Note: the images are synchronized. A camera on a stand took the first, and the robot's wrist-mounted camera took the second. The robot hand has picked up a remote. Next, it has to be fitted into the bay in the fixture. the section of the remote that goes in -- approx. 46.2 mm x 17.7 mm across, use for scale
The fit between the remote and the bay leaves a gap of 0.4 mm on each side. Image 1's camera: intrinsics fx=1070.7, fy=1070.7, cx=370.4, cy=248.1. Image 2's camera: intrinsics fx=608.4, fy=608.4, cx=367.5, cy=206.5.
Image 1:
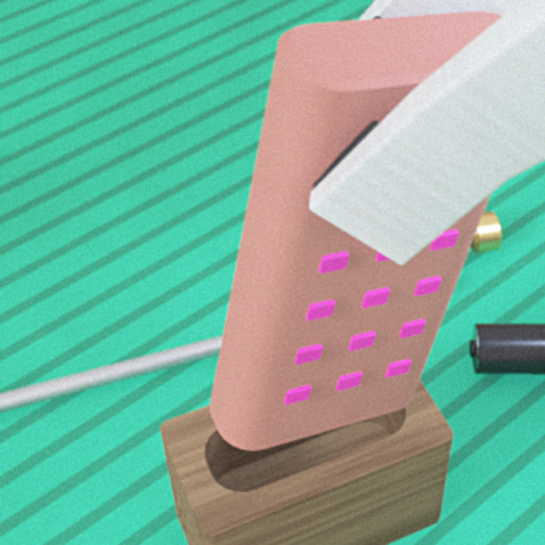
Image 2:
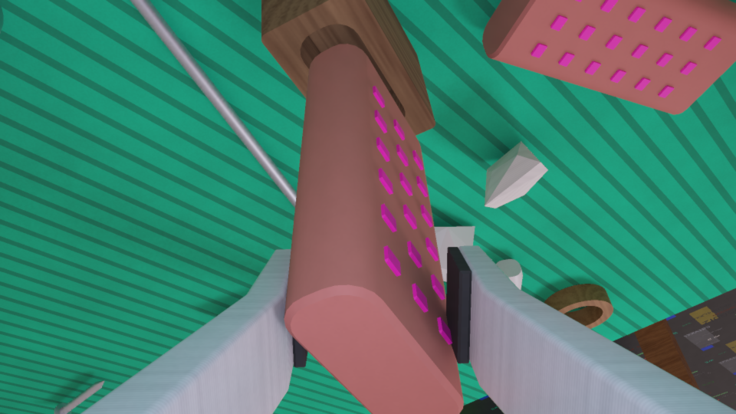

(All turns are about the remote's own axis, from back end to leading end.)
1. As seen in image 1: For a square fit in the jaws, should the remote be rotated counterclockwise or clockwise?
clockwise

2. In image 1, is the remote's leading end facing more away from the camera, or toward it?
away

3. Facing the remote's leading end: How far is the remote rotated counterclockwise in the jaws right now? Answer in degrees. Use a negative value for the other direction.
-29

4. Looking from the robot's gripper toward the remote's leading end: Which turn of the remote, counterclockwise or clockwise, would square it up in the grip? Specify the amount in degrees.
29° clockwise

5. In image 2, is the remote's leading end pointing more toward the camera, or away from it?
away

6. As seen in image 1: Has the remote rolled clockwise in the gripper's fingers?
no
